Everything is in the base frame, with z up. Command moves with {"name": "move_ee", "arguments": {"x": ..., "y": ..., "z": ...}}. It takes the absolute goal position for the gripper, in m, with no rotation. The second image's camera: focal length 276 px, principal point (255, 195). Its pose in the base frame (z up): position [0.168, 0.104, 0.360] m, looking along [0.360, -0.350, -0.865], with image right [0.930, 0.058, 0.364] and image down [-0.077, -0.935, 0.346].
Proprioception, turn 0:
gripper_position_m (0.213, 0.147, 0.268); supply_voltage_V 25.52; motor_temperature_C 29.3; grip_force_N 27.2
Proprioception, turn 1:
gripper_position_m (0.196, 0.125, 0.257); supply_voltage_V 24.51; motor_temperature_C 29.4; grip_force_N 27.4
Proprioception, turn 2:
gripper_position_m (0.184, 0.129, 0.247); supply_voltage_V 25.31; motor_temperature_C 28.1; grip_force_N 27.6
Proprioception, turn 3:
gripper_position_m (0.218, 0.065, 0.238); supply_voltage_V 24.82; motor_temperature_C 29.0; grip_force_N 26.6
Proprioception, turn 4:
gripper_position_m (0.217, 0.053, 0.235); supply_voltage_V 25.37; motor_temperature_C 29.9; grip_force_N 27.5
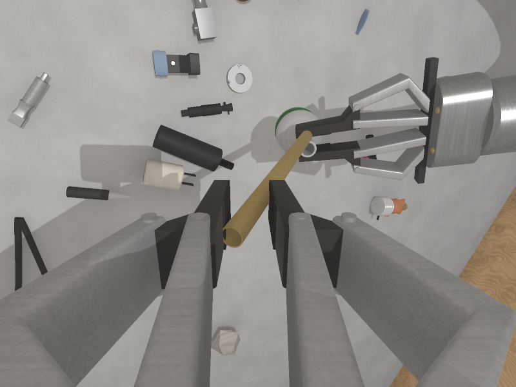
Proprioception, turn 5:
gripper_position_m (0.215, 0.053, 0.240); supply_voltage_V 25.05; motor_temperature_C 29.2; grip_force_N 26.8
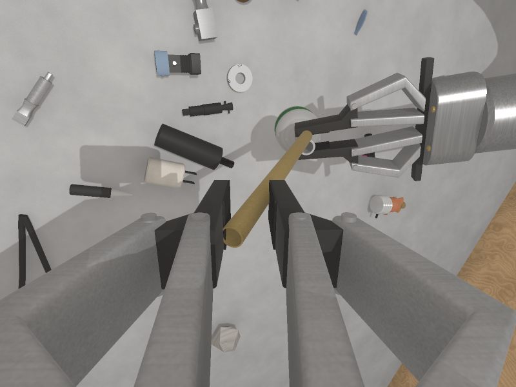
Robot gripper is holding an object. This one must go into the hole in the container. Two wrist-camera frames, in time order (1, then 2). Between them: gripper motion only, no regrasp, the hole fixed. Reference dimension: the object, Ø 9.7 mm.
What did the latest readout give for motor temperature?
29.2 C
